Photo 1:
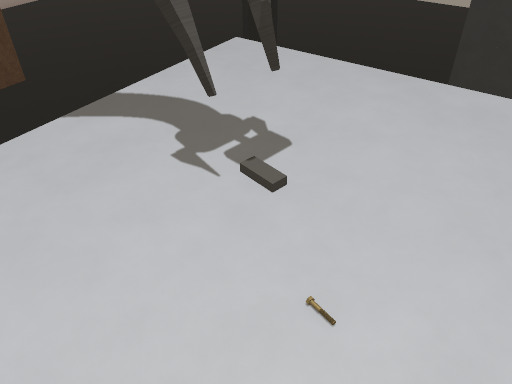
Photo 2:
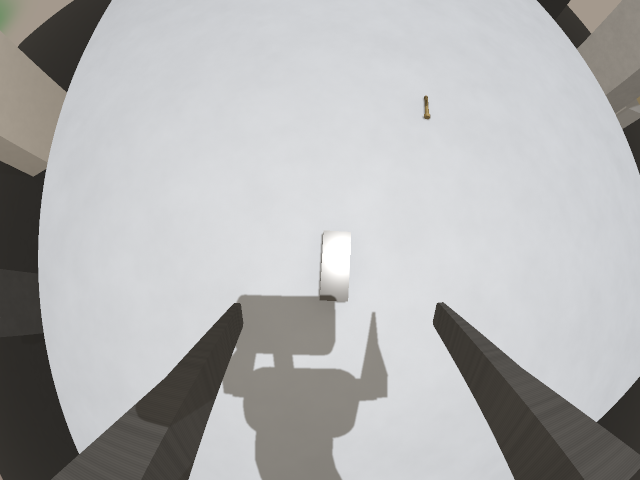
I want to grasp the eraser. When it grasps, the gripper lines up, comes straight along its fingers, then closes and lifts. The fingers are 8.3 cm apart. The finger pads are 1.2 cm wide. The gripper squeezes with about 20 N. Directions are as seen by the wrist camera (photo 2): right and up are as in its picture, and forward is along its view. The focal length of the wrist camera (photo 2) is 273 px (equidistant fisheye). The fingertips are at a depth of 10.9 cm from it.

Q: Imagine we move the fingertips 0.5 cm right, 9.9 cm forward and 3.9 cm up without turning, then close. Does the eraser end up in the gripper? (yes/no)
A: yes

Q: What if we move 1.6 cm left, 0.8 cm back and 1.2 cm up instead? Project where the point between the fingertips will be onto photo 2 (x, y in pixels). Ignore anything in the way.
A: (299, 291)

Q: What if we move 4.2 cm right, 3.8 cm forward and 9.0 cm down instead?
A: (396, 423)

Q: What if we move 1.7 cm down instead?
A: (340, 352)

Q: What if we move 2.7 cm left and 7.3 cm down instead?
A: (284, 446)
